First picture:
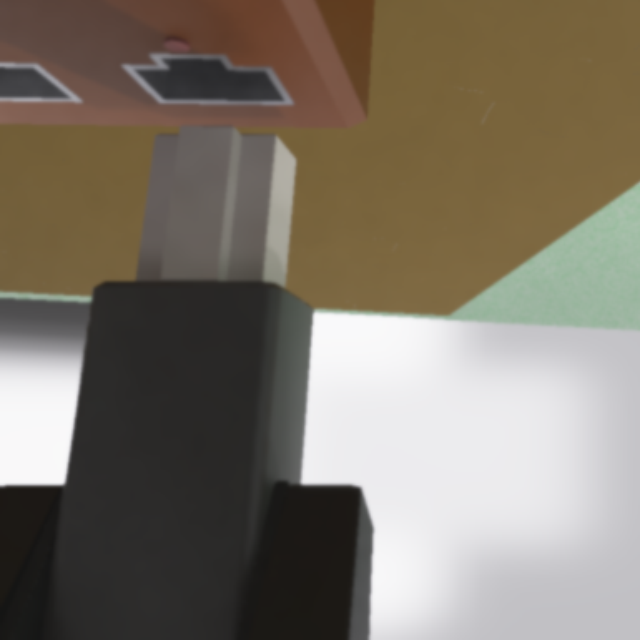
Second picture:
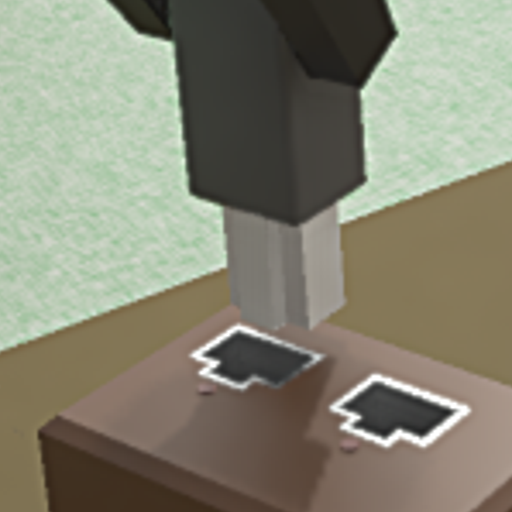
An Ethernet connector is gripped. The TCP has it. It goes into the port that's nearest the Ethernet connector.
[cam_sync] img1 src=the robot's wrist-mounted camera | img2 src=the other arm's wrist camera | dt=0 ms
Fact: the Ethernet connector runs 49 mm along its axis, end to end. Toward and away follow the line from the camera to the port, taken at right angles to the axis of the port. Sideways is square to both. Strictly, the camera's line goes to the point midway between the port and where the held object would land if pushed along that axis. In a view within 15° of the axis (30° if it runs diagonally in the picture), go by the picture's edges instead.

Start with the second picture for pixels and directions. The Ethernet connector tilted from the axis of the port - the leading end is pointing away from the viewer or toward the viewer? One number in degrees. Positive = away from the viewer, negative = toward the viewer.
0
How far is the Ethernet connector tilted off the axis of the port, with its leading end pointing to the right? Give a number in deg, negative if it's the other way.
0
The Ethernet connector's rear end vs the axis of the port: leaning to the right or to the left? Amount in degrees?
0°
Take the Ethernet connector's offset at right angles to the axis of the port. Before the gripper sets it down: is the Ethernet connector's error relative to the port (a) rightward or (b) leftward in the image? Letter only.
a
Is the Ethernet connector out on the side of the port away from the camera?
Yes
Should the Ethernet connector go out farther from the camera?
No
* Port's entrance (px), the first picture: (212, 85)
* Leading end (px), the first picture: (228, 145)
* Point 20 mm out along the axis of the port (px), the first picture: (188, 295)
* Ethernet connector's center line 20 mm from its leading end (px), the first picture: (206, 347)
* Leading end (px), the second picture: (288, 306)
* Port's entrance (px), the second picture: (257, 356)
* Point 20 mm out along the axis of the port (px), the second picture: (242, 200)
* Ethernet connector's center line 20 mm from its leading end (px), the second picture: (274, 150)
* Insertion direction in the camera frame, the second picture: [0.04, 0.92, 0.38]
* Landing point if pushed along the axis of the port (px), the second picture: (290, 334)
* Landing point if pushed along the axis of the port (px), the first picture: (232, 110)
